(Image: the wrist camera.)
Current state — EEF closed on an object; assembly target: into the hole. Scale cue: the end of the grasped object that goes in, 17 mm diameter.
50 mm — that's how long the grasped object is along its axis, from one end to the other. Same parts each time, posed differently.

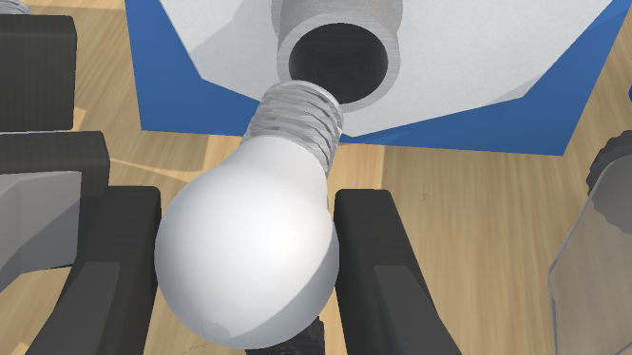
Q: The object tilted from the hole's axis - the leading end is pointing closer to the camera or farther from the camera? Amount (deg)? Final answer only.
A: 0°
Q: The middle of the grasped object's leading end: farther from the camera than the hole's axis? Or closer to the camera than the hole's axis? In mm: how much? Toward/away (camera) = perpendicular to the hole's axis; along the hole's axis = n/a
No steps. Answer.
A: 9.7 mm farther
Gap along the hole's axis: 1.9 mm

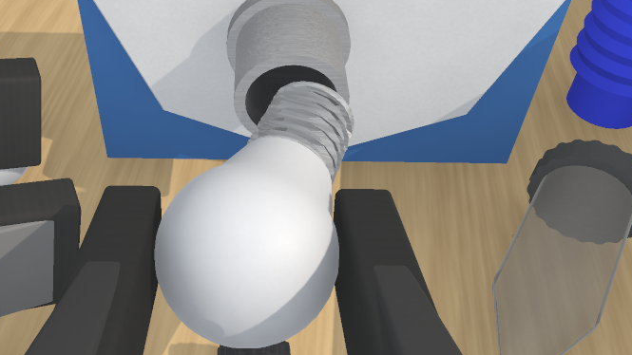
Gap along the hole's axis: 3.6 mm

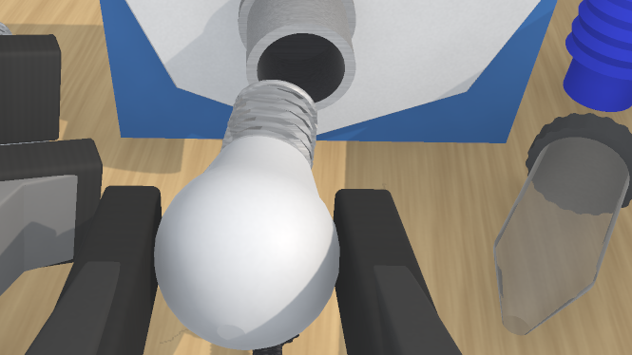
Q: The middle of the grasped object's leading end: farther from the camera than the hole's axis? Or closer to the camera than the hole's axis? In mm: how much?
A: 0.8 mm farther
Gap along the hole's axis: 12.1 mm

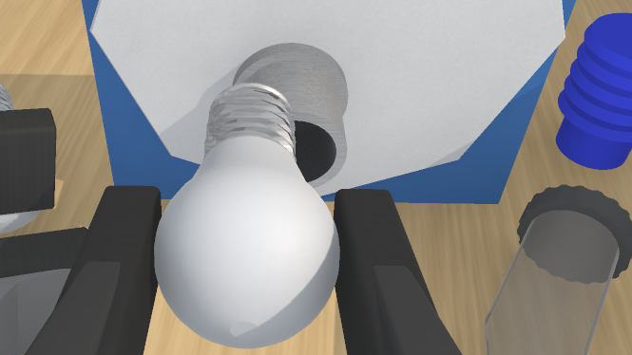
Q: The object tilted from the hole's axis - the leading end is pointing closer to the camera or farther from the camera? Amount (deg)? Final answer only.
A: 2° farther
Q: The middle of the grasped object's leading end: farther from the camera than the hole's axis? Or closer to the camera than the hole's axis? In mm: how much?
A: 11.7 mm closer
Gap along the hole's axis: 1.3 mm

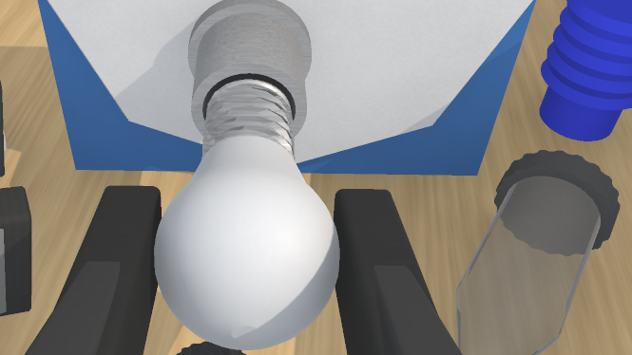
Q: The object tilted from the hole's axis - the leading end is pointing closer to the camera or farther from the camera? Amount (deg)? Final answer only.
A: 0°
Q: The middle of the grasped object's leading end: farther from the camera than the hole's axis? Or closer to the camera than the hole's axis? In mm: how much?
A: 0.0 mm
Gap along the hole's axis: 0.2 mm

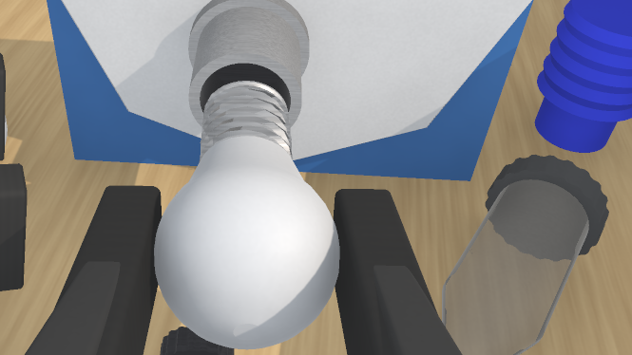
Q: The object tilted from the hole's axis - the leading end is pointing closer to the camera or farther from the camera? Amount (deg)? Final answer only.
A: 0°
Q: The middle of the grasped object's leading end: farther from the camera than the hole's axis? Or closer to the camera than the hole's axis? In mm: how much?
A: 0.2 mm farther
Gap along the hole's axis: 3.6 mm

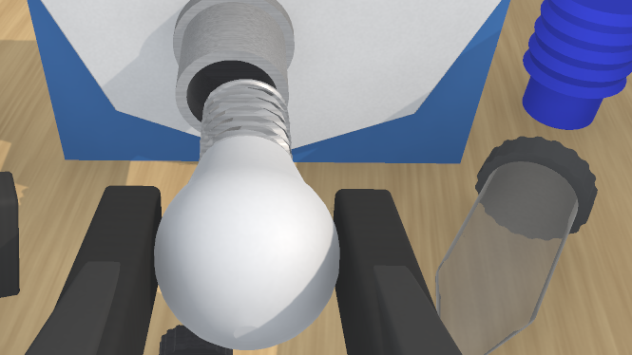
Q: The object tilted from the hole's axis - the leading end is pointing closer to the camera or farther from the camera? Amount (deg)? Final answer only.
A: 0°
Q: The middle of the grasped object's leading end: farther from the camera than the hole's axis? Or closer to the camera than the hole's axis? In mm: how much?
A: 0.1 mm farther
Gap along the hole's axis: 4.1 mm

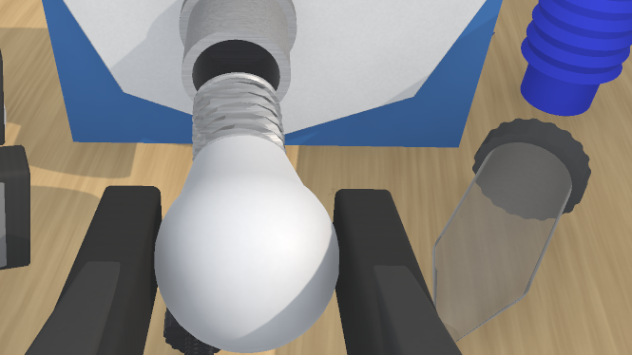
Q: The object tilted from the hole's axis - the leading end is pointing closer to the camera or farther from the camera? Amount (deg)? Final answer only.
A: 5° closer
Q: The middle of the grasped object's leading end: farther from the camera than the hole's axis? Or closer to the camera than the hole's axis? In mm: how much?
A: 1.8 mm closer
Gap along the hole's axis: 11.1 mm
